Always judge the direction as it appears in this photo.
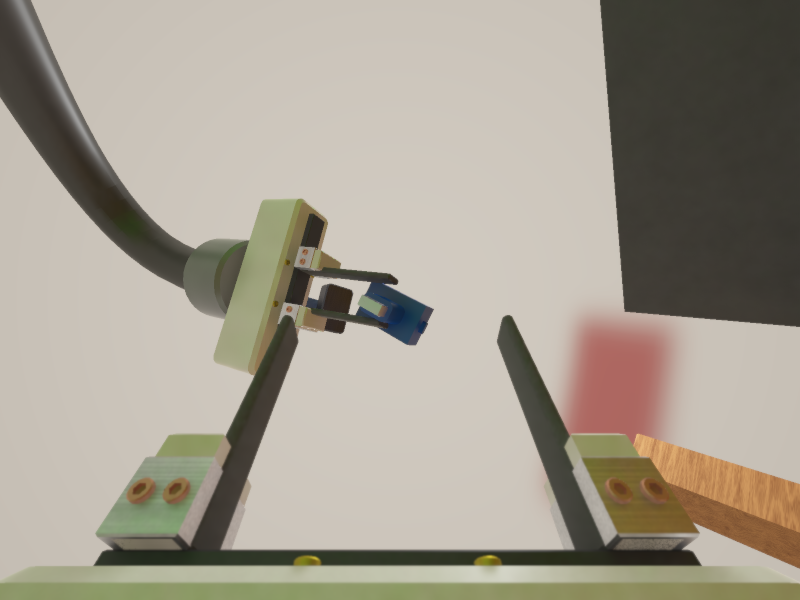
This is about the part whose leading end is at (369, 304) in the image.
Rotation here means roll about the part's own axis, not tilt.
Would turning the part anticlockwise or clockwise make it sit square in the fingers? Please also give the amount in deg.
Anticlockwise, 18°

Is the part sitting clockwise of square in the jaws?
Yes
